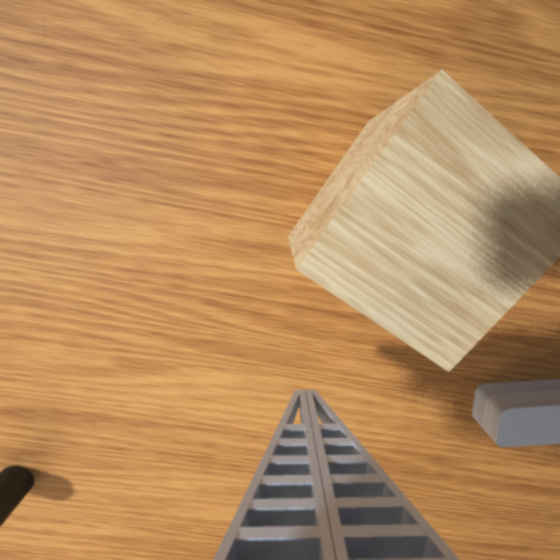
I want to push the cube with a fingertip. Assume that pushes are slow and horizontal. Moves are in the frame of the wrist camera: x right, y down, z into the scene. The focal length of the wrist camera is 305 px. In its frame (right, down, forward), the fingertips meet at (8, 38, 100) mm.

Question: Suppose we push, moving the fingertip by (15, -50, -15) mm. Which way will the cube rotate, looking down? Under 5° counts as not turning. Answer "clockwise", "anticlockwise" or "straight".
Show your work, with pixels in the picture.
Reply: The push goes from (305, 395) to (362, 236).
In the picture, it goes mostly up.
The center of mass is at (402, 228). Projected to the push's height, it's at (435, 239).
The push's line passes left of the center of mass.
Pushing up, left of the center of mass, turns it clockwise.
Answer: clockwise

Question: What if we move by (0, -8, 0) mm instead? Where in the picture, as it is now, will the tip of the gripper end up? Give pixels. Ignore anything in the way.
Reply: (305, 370)

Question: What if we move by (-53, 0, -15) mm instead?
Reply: (118, 415)

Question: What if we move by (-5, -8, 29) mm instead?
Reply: (287, 350)

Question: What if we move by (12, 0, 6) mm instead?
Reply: (337, 389)

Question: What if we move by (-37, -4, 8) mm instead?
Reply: (199, 376)

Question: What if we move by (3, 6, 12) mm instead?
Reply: (311, 399)

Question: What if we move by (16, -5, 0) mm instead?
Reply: (352, 381)
